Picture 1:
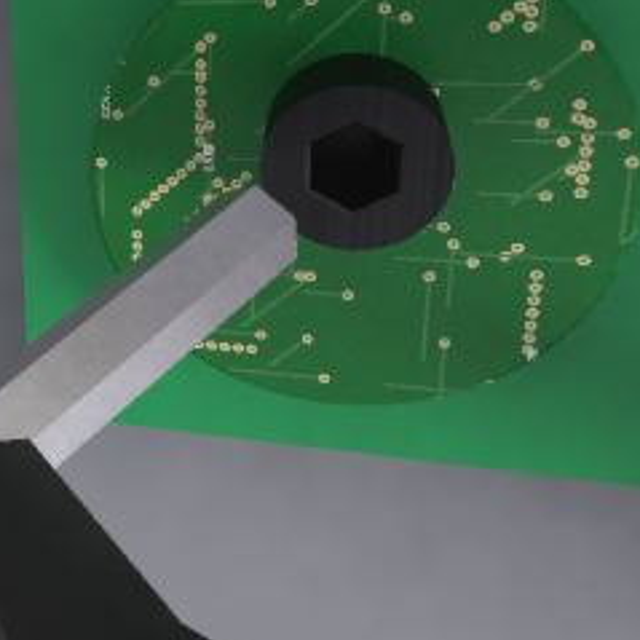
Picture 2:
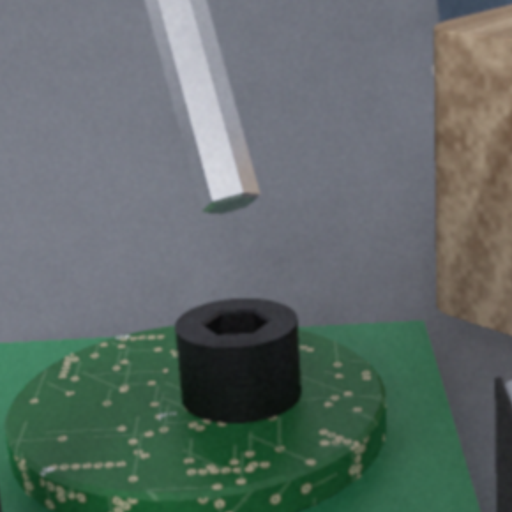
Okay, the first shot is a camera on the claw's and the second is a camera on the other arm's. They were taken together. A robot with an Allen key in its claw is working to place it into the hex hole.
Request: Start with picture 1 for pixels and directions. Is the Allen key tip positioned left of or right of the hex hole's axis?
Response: Left
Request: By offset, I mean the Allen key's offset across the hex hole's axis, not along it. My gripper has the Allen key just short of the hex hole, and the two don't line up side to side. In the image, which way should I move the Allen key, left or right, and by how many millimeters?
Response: Right, 7 mm
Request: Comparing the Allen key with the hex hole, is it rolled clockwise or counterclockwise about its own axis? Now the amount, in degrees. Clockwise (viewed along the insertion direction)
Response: 0°
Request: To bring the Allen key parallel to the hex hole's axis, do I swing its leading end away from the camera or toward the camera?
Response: Away
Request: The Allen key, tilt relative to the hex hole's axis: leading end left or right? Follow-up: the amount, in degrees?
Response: Right, 31°
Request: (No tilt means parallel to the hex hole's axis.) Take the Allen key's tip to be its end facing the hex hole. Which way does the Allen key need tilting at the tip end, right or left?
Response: Left
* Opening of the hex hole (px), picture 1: (354, 170)
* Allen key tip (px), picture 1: (261, 222)
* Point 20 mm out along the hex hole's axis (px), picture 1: (359, 272)
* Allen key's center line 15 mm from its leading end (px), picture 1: (136, 326)
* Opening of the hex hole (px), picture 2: (236, 321)
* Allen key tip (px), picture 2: (231, 205)
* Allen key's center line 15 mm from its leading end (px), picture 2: (200, 91)
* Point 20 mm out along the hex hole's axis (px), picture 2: (224, 160)
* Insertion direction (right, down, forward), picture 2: [0.06, 0.93, 0.37]
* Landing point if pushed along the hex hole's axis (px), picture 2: (238, 300)
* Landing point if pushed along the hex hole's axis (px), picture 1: (268, 165)
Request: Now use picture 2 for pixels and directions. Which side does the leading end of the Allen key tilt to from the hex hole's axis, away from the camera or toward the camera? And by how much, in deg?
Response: Toward, 32°
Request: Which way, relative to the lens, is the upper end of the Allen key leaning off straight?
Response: Away from the lens
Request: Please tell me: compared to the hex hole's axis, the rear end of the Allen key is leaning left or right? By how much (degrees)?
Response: Left, 11°
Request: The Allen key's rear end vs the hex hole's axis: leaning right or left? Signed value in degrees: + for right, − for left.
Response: -11
